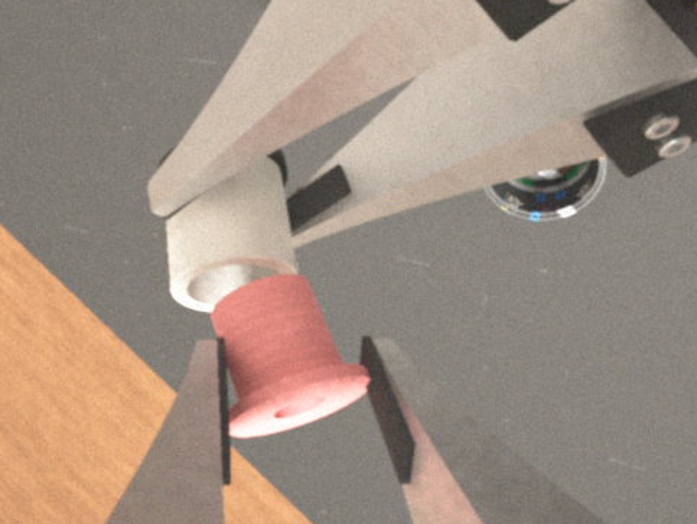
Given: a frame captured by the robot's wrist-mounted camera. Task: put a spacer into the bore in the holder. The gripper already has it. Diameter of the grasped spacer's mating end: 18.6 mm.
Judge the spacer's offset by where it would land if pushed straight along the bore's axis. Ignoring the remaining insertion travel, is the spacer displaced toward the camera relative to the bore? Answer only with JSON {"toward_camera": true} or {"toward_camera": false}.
{"toward_camera": true}
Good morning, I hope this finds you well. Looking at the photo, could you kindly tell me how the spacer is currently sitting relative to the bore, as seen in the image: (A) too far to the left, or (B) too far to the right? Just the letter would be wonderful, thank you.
B
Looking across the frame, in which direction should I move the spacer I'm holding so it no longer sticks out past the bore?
To the left.
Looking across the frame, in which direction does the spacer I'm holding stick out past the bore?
To the right.
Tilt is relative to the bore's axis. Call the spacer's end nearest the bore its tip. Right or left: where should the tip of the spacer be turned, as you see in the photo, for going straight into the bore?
right
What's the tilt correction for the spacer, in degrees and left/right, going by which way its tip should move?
12° right
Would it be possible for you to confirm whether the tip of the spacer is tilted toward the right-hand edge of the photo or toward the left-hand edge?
It is tilted toward the left-hand edge.
